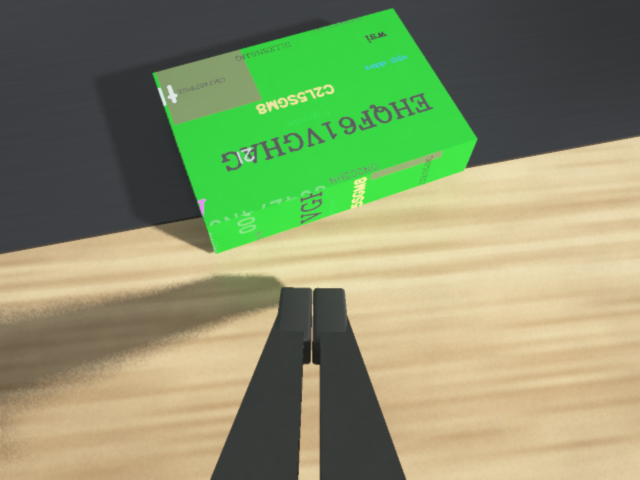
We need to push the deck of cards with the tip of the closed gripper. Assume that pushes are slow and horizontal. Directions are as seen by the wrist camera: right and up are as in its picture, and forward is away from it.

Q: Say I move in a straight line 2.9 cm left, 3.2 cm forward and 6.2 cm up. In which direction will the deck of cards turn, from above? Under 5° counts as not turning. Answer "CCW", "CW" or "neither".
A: CW

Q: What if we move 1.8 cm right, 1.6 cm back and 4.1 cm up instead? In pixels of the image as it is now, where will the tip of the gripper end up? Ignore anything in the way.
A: [381, 139]

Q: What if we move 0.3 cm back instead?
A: [312, 299]
